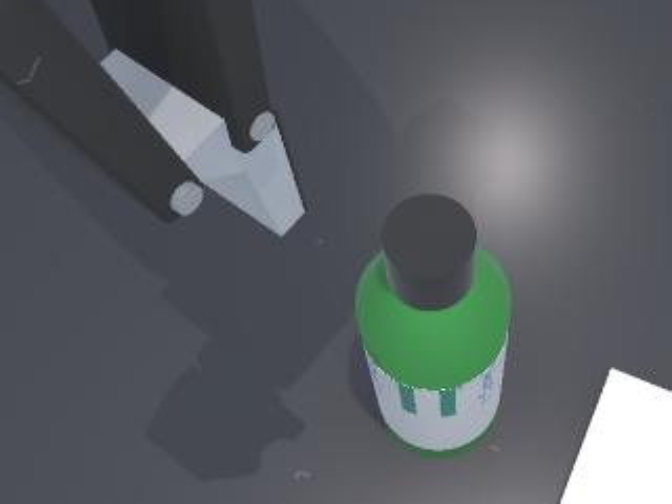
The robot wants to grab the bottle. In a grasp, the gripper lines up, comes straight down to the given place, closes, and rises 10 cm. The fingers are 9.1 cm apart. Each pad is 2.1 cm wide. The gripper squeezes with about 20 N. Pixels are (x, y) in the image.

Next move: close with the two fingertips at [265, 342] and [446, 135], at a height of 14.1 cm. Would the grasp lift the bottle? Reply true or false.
false
